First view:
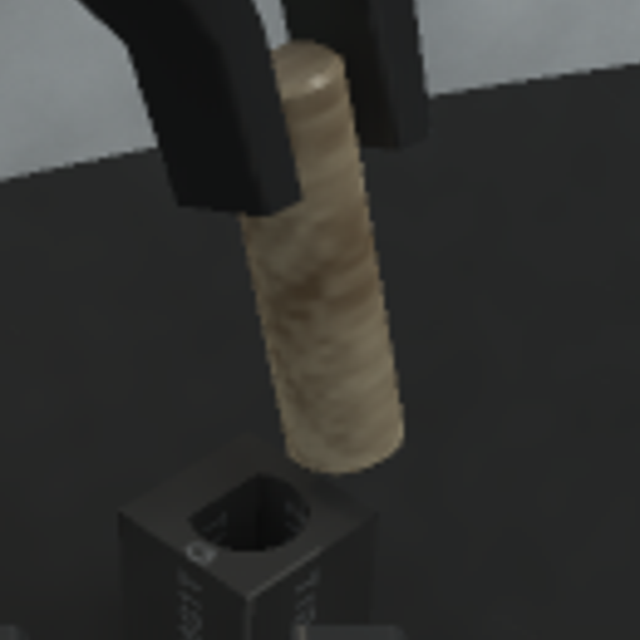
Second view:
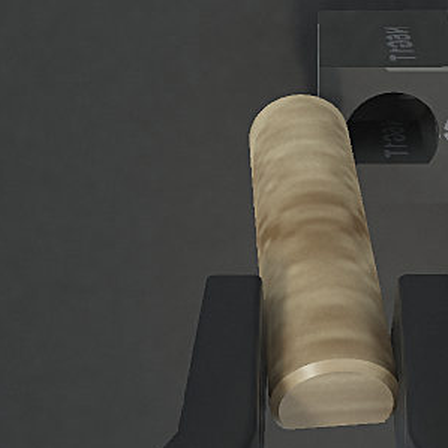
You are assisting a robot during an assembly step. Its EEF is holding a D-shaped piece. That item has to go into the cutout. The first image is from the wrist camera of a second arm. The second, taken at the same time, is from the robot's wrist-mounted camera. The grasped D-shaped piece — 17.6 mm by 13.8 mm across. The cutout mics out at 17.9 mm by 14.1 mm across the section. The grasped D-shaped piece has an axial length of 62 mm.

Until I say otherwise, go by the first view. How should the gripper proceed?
Tilt the D-shaped piece's back end 11° right and 3° towards the camera, pivoting on its leading end. Move the D-shaped piece 14.0 mm left and 10.4 mm towards the camera. Then slide it straight in.
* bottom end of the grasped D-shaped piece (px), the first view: (346, 443)
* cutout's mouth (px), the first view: (248, 511)
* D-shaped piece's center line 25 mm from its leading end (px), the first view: (320, 300)
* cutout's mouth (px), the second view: (391, 138)
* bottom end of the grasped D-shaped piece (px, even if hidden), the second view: (298, 134)
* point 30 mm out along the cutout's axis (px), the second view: (404, 222)
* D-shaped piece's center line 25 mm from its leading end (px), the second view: (311, 226)
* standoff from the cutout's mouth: 5.3 mm
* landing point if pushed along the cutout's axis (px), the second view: (298, 121)
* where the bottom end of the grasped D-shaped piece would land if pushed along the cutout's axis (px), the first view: (344, 470)
